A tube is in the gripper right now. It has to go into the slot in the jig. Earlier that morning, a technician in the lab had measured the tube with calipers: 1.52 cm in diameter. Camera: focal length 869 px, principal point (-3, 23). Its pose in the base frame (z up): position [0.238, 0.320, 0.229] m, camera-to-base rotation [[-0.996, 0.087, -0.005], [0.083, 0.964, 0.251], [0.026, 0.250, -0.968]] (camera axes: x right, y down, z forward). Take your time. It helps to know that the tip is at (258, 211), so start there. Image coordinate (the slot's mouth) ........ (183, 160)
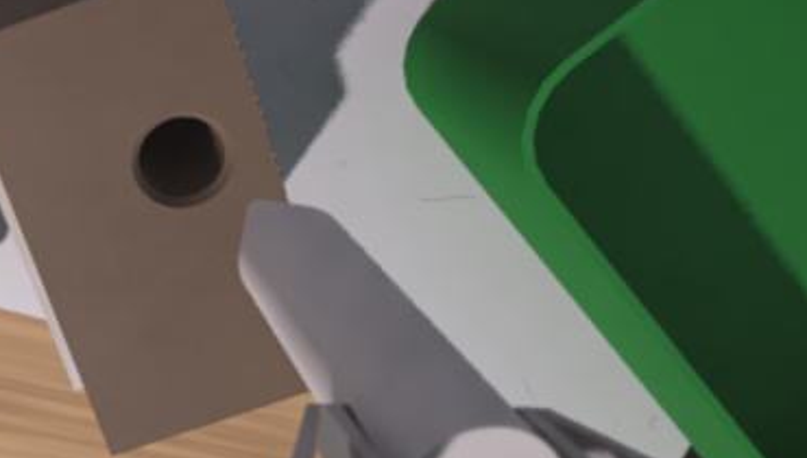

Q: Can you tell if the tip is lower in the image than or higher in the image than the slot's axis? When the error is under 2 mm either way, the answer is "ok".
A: higher

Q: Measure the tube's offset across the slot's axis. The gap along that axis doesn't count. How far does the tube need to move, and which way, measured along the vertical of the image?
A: 5.2 mm toward the bottom
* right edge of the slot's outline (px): (227, 160)

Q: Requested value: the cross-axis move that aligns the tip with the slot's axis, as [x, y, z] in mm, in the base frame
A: [4.2, 4.9, 0.0]

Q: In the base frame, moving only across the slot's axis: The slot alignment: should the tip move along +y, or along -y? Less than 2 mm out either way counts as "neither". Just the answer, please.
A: +y

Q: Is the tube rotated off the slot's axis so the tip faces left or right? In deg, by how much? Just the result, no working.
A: 2° left

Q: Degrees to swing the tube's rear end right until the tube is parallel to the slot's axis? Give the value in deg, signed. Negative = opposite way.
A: -2
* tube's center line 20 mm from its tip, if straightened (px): (308, 282)

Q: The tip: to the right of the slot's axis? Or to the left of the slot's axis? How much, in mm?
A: 3.8 mm right

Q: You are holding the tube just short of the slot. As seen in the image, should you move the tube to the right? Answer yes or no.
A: No

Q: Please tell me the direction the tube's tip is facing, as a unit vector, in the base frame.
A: [0.03, 0.01, -1.00]
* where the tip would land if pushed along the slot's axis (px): (205, 134)
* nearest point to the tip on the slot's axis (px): (231, 243)
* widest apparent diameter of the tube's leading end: 25 px
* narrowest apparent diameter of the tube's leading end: 22 px
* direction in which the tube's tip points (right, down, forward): [-0.05, -0.24, 0.97]
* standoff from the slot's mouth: 31.4 mm
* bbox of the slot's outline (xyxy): [140, 119, 226, 200]
